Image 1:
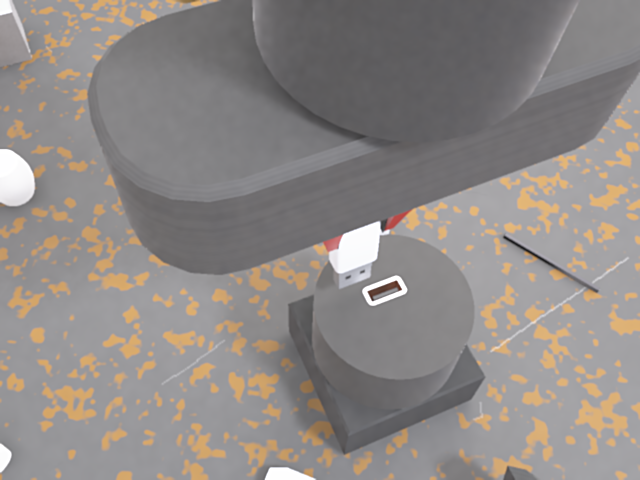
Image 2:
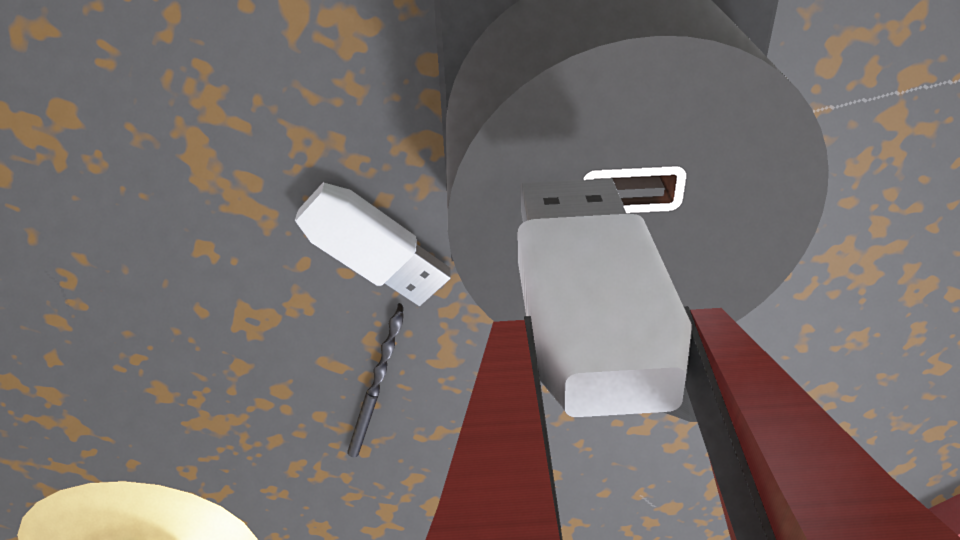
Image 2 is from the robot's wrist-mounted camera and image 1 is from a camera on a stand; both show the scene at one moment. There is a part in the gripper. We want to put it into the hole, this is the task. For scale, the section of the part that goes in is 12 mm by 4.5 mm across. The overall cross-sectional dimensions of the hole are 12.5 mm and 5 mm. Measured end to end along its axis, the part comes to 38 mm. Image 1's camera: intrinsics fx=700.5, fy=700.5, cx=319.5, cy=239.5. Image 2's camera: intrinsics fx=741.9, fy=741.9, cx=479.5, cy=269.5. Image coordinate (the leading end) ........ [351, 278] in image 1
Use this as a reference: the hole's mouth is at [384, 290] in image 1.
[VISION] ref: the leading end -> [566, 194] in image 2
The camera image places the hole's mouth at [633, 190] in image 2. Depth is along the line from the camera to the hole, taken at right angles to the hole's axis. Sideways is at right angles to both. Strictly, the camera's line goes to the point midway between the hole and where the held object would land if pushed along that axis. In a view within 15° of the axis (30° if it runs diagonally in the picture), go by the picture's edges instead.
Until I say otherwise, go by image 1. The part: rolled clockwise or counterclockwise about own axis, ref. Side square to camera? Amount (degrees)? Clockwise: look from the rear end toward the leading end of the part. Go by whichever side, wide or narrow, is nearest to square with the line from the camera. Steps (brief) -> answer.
Across its leading end, its midline runs from [335, 284] to [367, 272]
Square to the camera, that would run from [334, 277] to [369, 279]
So it's rolled about 29° counterclockwise
Final answer: counterclockwise, 29°

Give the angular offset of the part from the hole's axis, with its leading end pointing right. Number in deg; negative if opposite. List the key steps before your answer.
Leading end at [351, 278]
20 mm back along its center line: [353, 245]
If it were straight, that would be at [356, 248]
The difference has a component of 2.6 px left
At about 3.13 px/mm, that's 2.6 / 3.13 = 0.8 mm
Its rear end leans asin(0.8 / 20) = 2° that way, so its leading end points right
Final answer: 2

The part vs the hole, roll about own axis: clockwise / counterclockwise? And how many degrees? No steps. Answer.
counterclockwise, 1°

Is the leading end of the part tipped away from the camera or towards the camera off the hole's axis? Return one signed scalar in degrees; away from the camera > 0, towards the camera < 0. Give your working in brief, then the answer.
Leading end at [351, 278]
20 mm back along its center line: [353, 245]
If it were straight, that would be at [356, 248]
The difference has a component of 2.7 px away from the camera
At about 2.67 px/mm, that's 2.7 / 2.67 = 1.0 mm
Its rear end leans asin(1.0 / 20) = 3° that way, so its leading end points towards the camera
Final answer: -3

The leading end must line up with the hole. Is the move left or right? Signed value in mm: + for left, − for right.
-12.0

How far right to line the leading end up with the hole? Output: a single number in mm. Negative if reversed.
12.0
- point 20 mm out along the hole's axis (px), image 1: [391, 262]
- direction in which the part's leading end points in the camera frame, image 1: [0.00, 0.58, 0.82]
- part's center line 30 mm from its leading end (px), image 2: [607, 336]
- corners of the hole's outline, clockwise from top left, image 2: [591, 178], [678, 173], [673, 203], [589, 207]
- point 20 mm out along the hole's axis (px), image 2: [667, 274]
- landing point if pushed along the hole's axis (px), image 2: [557, 164]
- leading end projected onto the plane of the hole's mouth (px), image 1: [350, 289]

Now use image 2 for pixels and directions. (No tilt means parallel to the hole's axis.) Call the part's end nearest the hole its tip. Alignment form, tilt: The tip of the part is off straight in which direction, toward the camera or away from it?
The tip is off straight by 4° away from the camera.
